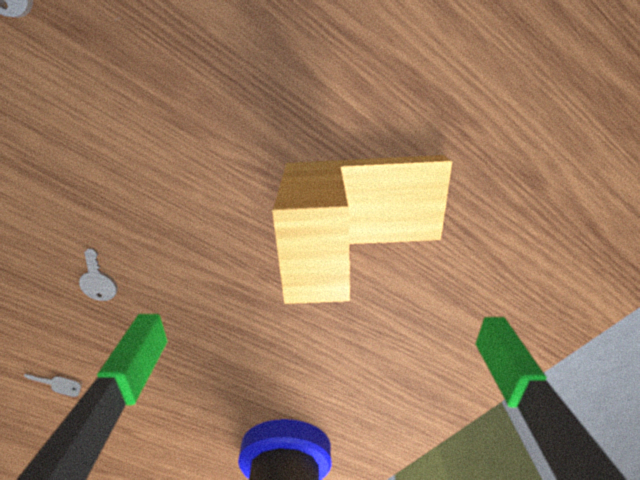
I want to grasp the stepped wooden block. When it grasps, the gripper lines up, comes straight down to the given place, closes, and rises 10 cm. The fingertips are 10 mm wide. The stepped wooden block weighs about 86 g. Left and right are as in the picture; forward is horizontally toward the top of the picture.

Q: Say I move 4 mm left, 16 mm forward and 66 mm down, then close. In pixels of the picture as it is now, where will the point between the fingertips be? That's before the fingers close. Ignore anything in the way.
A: (311, 206)

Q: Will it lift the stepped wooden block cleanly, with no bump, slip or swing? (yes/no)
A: yes

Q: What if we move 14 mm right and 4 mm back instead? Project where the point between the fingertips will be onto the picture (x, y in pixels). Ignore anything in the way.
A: (362, 337)

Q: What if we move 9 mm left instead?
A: (295, 329)

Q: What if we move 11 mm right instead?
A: (355, 329)

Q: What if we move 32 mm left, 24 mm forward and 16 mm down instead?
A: (230, 244)

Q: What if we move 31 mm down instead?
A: (321, 276)

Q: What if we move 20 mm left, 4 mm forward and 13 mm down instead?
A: (267, 295)

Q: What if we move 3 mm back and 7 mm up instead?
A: (322, 352)
